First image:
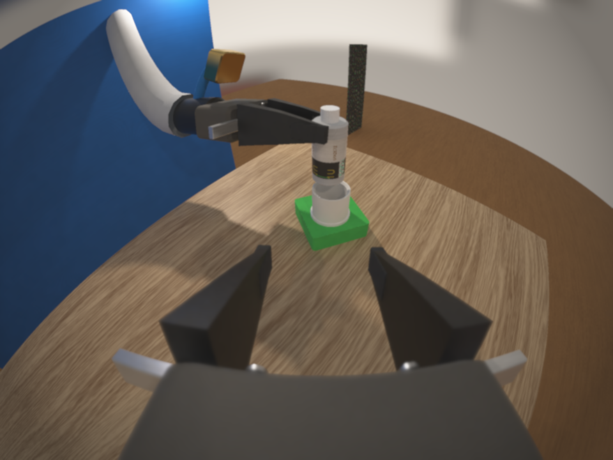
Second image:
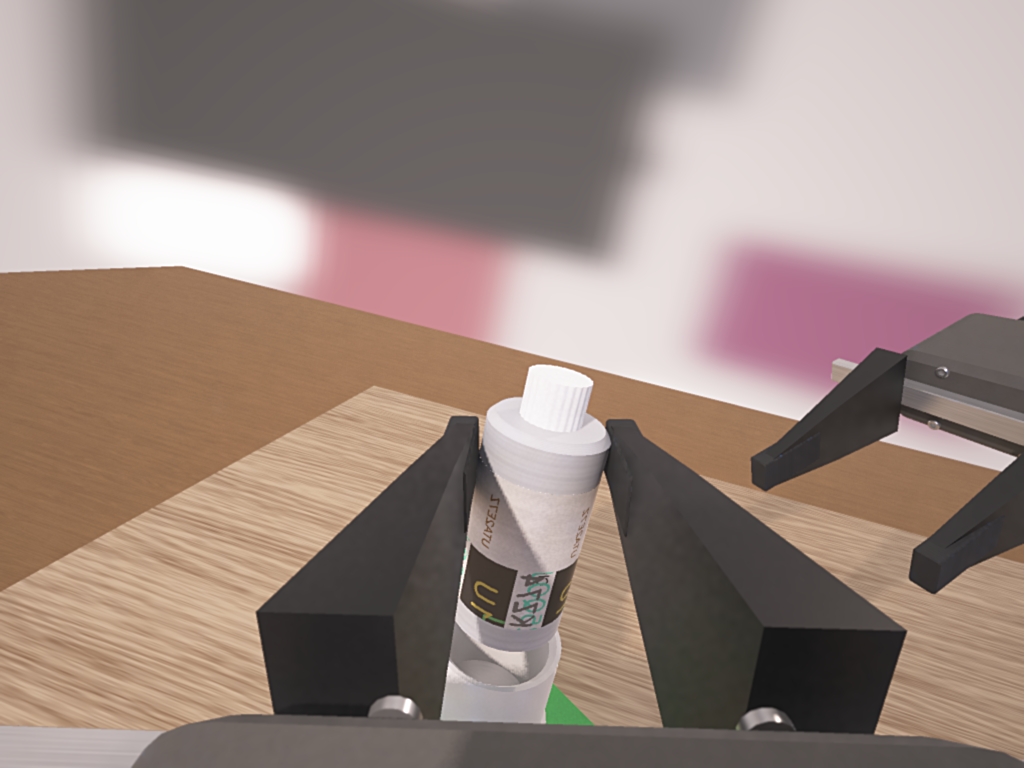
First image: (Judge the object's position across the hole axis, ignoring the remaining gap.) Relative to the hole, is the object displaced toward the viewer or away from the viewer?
Away from the viewer
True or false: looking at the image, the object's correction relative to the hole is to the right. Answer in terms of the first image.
True
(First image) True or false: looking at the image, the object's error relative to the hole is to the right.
False
